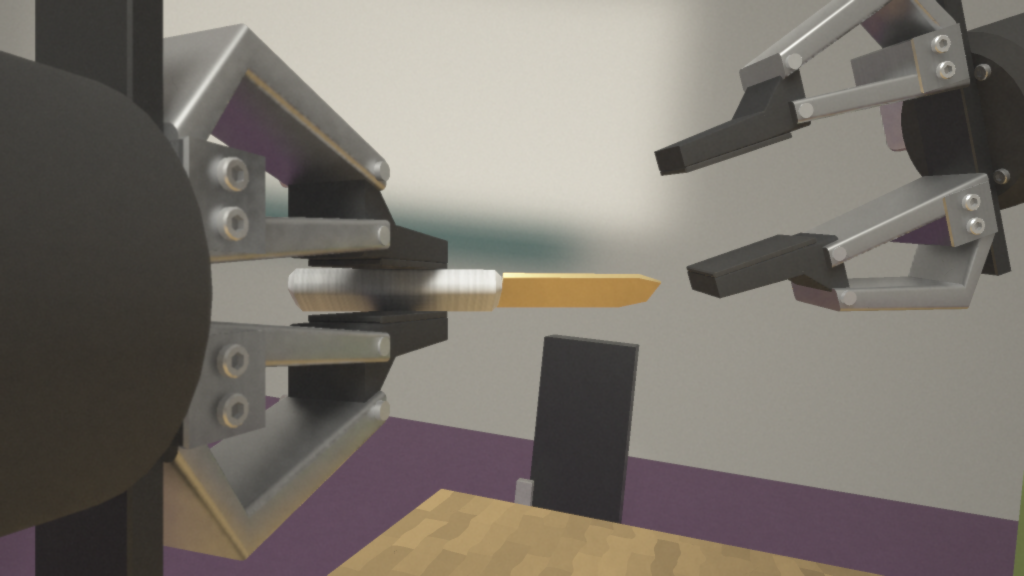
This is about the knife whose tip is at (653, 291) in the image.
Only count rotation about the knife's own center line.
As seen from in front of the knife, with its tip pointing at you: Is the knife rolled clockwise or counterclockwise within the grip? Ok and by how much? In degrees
clockwise, 24°

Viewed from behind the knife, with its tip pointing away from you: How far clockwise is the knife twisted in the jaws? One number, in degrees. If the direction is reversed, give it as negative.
-24
